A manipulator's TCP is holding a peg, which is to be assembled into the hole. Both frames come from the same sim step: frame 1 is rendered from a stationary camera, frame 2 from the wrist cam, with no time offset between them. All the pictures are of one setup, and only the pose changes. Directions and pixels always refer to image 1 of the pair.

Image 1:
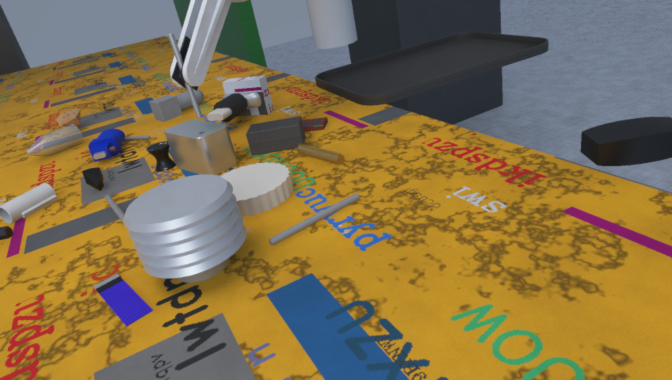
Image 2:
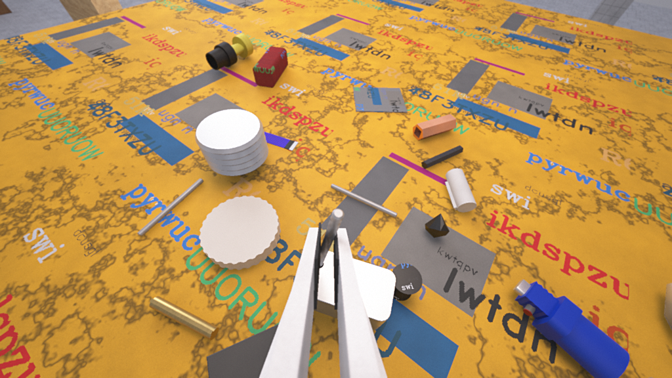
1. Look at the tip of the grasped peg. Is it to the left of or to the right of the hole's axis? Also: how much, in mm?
Right, 2.2 mm

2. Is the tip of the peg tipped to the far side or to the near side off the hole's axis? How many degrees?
Near side, 9°

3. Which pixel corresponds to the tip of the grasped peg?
(199, 117)

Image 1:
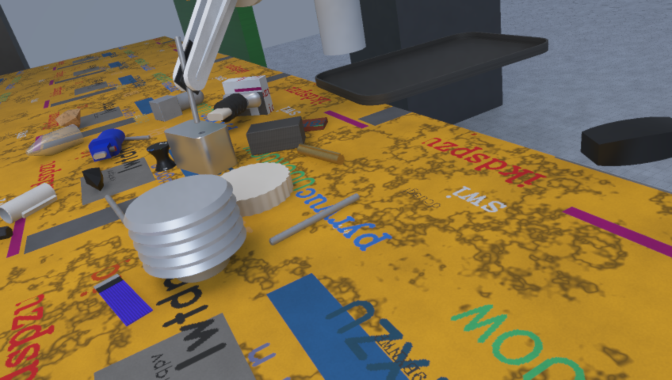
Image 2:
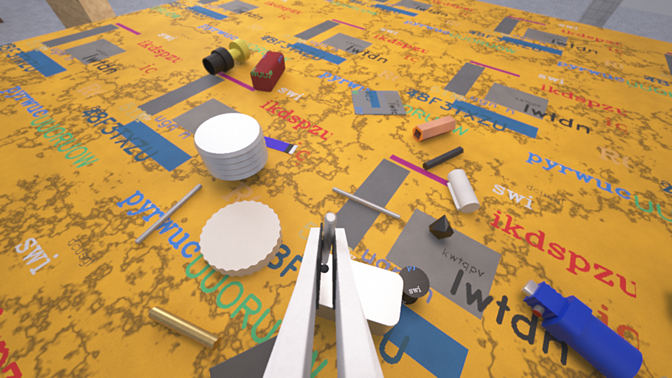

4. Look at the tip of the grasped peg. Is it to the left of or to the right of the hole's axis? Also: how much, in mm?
Left, 1.0 mm

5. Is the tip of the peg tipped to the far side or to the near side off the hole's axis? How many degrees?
Near side, 8°

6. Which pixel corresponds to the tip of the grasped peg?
(197, 123)
